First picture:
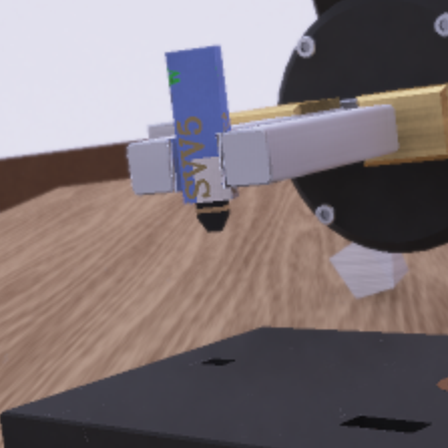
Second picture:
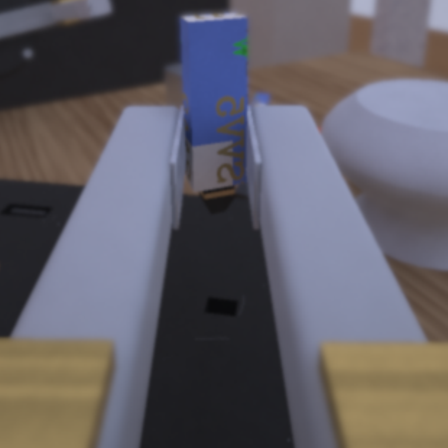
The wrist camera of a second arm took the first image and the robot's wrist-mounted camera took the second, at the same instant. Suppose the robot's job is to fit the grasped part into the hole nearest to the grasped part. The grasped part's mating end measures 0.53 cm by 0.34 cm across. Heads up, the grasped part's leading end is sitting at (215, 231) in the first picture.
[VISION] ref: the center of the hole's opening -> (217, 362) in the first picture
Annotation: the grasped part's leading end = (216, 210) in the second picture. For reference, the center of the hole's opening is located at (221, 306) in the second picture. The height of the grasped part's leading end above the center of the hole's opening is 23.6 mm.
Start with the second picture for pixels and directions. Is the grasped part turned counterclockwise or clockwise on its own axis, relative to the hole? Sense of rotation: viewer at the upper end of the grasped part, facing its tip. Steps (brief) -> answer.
Across its tip, its midline runs from (209, 211) to (223, 209)
Matched to the hole, that would run from (209, 210) to (223, 211)
So it's rolled about 28° counterclockwise
=> Counterclockwise

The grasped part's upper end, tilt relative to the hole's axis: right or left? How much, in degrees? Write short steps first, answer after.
Tip at (216, 210)
30 mm back along its center line: (213, 36)
If it were straight, that would be at (215, 36)
The difference has a component of 1.2 px left
At about 6.66 px/mm, that's 1.2 / 6.66 = 0.2 mm
Its upper end leans asin(0.2 / 30) = 0° that way
=> 0°

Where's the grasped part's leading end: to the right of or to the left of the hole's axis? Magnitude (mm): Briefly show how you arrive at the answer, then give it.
Tip at (216, 210), hole at (221, 306)
Gap along the axis ≈ 23.6 mm
Pushed straight in, it lands at (217, 321)
Its miss has a component of 3.7 px left
Scale that way ≈ 5.3 px/mm
Offset = 3.7 / 5.3 = 0.7 mm
=> Left, 0.7 mm

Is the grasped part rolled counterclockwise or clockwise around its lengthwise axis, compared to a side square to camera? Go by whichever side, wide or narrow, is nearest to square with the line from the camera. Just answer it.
Counterclockwise

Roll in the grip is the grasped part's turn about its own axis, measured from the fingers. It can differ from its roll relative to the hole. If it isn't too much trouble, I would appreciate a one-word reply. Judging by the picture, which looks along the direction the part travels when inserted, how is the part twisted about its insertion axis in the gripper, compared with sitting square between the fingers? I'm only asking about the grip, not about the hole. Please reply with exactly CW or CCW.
CCW

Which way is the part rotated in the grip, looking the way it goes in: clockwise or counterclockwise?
counterclockwise

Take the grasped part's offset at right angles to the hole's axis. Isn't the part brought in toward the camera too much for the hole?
Yes

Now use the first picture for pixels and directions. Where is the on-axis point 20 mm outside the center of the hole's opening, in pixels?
(203, 254)

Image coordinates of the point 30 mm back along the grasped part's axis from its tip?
(194, 65)

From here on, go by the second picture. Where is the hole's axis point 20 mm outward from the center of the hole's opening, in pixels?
(220, 216)

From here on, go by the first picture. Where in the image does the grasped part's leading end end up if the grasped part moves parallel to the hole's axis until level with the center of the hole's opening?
(231, 357)

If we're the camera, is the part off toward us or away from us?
away from us

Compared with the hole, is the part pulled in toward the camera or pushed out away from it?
Pushed out
